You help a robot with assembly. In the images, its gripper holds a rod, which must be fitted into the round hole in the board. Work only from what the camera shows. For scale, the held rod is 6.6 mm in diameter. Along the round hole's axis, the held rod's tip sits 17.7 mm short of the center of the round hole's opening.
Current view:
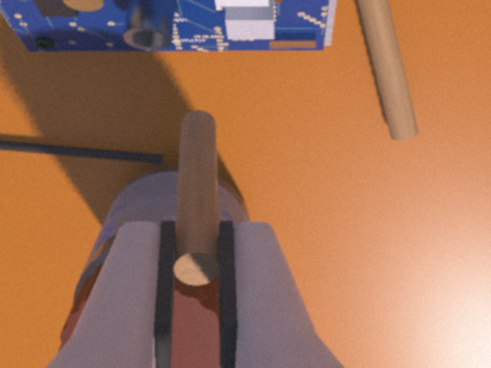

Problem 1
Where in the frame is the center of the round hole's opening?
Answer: (148,39)

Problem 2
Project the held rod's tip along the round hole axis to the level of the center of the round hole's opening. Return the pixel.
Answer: (202,41)

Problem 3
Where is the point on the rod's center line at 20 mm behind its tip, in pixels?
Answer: (197,193)

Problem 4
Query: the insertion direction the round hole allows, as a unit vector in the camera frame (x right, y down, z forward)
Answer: [0.02, -0.91, 0.41]

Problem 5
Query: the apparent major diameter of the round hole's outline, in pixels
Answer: 35

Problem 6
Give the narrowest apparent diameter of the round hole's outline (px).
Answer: 16

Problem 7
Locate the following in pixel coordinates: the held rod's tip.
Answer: (198,124)

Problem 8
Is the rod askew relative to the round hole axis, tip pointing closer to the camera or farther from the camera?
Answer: Farther

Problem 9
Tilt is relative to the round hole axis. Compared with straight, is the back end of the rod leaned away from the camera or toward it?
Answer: Toward the camera

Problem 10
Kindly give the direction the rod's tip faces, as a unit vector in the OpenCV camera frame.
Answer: [-0.05, -0.53, 0.85]

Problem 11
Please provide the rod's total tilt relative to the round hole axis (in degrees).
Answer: 34.3
